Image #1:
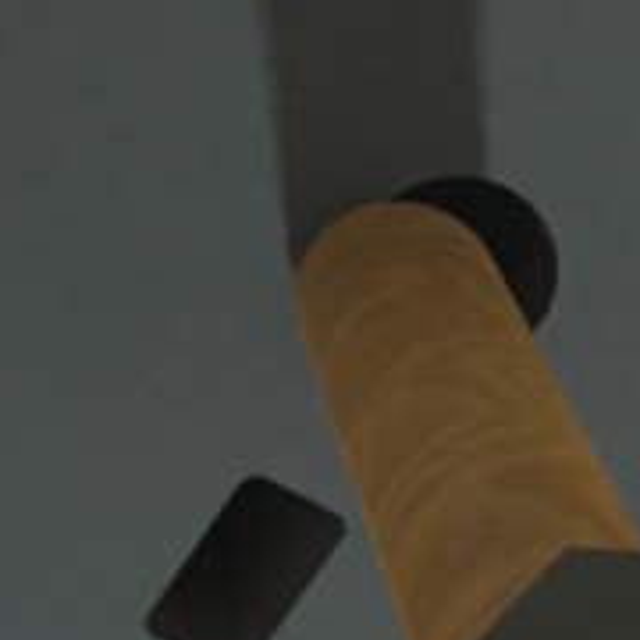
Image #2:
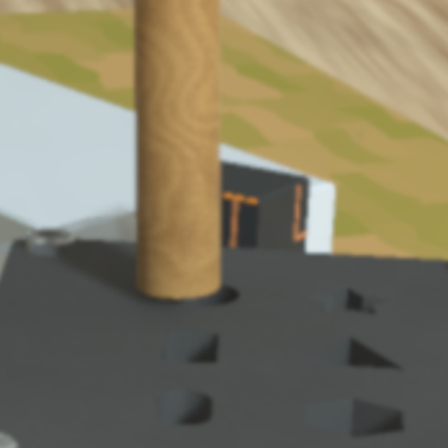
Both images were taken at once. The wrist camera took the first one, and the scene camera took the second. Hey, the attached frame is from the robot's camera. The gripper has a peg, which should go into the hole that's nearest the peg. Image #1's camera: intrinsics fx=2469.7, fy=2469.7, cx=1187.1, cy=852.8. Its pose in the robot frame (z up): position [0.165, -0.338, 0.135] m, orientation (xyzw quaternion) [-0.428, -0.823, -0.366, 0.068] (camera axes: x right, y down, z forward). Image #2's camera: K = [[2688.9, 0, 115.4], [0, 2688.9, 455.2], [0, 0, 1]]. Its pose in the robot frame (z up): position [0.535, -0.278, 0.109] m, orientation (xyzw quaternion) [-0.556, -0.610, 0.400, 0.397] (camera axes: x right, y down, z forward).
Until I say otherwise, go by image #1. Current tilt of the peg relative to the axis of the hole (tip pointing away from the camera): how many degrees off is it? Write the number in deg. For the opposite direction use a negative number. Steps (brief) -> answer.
Tip at (399, 299)
30 mm back along its center line: (498, 525)
If it were straight, that would be at (524, 545)
The difference has a component of 29.2 px towards the camera
At about 19.25 px/mm, that's 29.2 / 19.25 = 1.5 mm
Its tail end leans asin(1.5 / 30) = 3° that way, so its tip points away from the camera
Final answer: 3
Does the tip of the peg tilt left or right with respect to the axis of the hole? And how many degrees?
1° right
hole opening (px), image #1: (459, 272)
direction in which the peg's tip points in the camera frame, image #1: [-0.39, -0.52, 0.76]
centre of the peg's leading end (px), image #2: (178, 285)
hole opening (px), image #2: (197, 293)
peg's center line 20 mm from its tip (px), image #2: (177, 137)
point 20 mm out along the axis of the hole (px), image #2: (205, 146)
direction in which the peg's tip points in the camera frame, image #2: [0.01, 0.94, 0.35]
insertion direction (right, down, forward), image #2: [-0.04, 0.93, 0.36]
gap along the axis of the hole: 1.8 mm
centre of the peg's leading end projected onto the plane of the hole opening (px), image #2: (177, 298)
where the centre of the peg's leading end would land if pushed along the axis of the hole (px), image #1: (393, 287)
